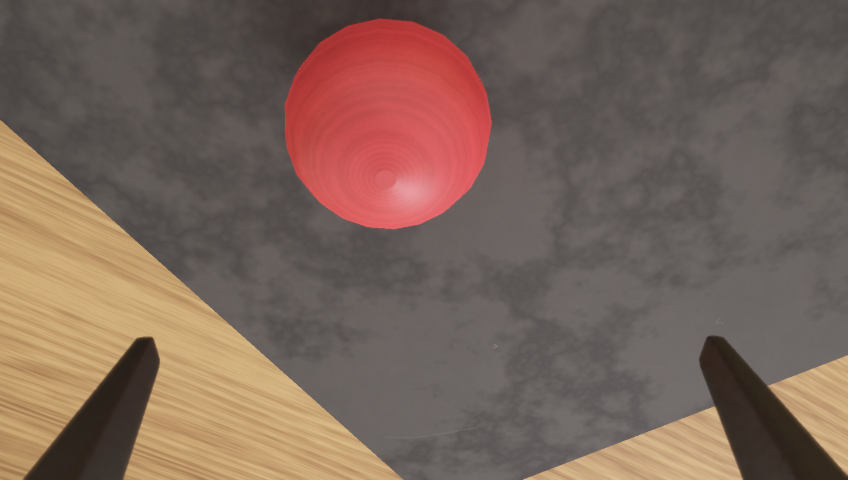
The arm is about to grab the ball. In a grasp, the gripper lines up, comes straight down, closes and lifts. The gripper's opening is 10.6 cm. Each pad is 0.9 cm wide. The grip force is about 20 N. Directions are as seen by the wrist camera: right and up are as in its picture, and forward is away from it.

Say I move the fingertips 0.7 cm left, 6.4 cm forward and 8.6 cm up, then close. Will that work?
No.
